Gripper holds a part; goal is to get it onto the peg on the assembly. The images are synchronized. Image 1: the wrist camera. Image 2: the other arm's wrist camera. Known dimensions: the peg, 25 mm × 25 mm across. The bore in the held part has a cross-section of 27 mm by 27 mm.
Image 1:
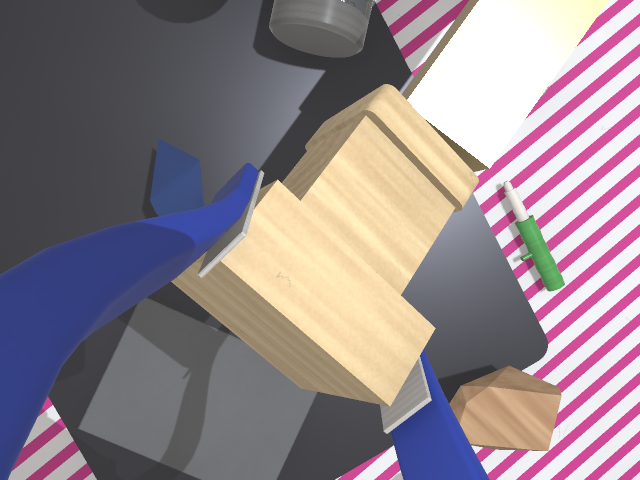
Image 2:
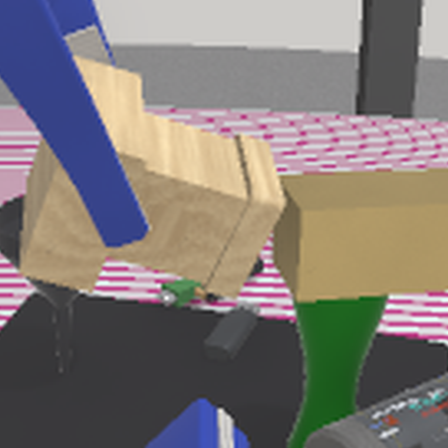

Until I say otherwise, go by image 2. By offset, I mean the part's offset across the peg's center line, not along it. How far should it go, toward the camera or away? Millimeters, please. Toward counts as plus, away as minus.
+4.7 mm
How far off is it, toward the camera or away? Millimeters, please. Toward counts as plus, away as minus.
-4.7 mm
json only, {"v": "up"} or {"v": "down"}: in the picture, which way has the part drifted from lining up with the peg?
{"v": "up"}
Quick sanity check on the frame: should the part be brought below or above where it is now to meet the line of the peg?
Below
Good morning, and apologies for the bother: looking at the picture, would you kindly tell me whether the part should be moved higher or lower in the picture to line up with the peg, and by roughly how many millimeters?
Lower, by 5.1 mm
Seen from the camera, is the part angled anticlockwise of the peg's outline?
No
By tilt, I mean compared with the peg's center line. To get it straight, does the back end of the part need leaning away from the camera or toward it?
Away from the camera
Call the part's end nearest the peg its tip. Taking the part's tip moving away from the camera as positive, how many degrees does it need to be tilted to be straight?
-7°
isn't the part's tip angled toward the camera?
no
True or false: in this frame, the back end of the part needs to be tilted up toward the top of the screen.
False
